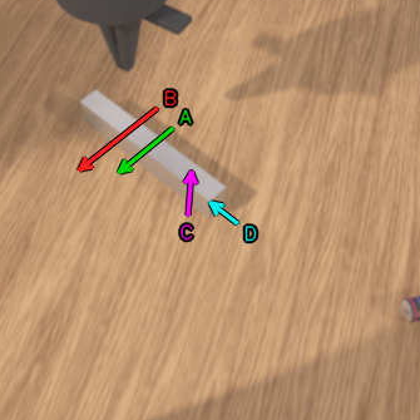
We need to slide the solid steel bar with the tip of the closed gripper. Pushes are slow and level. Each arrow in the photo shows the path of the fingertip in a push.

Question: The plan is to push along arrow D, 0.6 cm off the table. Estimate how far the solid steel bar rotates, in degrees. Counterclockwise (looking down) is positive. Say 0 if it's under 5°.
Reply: 0
